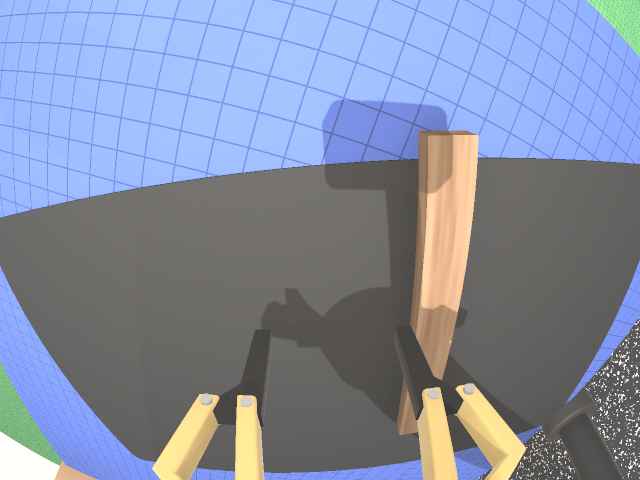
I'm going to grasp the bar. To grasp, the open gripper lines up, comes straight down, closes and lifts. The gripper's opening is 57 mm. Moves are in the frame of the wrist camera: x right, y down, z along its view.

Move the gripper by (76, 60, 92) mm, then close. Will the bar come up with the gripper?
Yes

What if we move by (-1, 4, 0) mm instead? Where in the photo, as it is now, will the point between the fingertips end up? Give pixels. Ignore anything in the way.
(332, 345)

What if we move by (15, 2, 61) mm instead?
(352, 311)

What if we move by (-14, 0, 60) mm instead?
(307, 309)

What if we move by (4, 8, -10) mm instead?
(343, 359)

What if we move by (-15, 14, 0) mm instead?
(300, 364)

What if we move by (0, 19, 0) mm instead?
(333, 373)

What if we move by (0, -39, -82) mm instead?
(353, 269)
